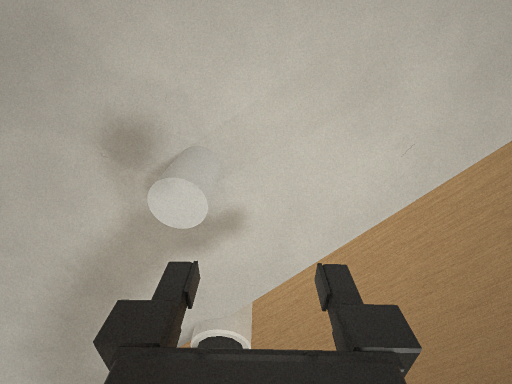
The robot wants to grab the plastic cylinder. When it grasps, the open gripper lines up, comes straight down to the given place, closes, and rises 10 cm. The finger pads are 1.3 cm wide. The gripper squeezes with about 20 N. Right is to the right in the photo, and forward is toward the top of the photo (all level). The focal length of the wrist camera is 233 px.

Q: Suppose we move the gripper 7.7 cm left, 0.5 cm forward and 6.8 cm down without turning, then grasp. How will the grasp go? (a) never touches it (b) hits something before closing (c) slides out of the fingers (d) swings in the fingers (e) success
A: b

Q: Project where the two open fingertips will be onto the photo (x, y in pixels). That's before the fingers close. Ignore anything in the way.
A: (119, 196) and (198, 197)

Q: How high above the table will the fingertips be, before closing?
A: 5.2 cm
